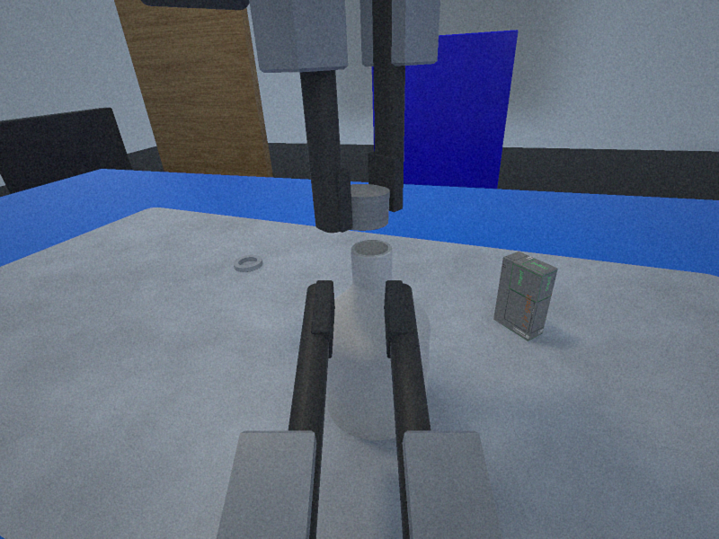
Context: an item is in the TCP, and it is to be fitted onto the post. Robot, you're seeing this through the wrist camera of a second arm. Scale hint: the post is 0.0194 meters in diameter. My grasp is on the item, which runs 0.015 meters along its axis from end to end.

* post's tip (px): (371, 247)
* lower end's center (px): (361, 222)
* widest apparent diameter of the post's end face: 41 px
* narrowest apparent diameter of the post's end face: 18 px
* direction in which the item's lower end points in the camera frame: [-0.01, 0.91, 0.42]
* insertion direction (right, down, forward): [0.04, 0.88, 0.48]

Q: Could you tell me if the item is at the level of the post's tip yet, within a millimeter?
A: no
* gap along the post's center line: 12 mm
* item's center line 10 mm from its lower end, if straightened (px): (360, 201)
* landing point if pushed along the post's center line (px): (362, 245)
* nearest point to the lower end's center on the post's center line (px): (370, 224)

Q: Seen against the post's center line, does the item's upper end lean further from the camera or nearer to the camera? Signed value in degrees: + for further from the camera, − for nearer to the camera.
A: 4

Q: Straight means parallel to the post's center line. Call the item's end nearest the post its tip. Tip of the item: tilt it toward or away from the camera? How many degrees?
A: Away, 4°
